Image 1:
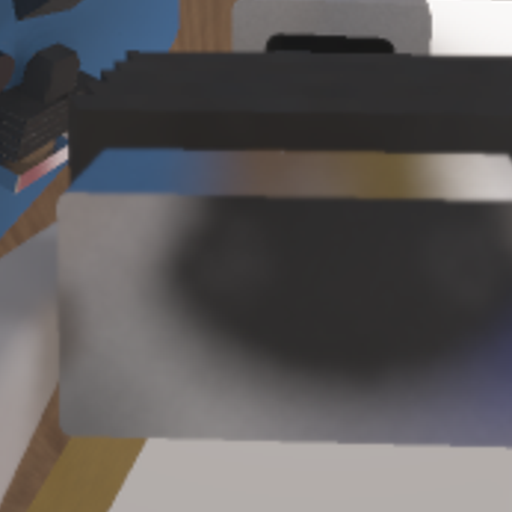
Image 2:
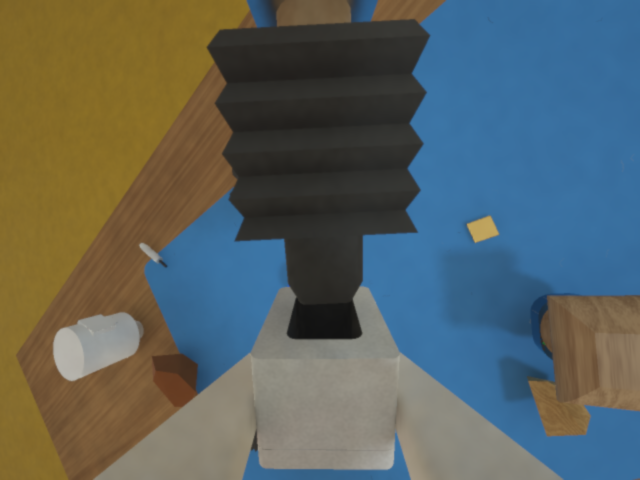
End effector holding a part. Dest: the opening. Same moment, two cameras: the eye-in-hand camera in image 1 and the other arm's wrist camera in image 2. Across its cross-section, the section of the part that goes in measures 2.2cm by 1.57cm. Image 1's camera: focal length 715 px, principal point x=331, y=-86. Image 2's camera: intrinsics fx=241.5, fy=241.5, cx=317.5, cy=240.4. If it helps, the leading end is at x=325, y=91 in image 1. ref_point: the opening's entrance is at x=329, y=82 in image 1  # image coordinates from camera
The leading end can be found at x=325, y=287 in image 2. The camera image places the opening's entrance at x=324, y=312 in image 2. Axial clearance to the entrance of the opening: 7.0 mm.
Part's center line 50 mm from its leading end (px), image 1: x=306, y=244
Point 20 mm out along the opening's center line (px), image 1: x=315, y=116
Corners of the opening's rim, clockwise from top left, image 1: x=265, y=32, x=396, y=38, x=393, y=134, x=263, y=126
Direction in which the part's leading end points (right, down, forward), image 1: [0.03, -0.04, 1.00]
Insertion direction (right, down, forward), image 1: [0.09, -0.01, 1.00]
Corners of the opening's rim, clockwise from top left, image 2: x=296, y=294, x=351, y=294, x=364, y=339, x=284, y=339
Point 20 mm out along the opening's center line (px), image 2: x=323, y=236
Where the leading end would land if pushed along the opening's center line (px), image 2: x=325, y=313
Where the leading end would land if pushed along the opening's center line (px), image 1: x=329, y=81

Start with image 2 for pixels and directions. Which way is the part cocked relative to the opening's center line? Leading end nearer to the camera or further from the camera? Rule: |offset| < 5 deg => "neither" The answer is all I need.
neither

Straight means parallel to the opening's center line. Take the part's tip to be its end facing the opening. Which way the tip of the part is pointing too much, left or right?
It points too much to the right.

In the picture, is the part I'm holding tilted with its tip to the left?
No

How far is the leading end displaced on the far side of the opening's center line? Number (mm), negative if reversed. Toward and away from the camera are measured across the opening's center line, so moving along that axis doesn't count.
-0.1

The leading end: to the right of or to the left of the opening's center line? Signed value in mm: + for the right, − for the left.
0.3

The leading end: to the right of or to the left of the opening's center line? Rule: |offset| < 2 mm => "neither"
neither

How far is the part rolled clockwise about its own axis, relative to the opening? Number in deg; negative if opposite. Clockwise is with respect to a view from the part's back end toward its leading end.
-1

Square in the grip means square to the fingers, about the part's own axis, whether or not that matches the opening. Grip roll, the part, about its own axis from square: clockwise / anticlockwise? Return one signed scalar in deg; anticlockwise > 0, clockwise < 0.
0
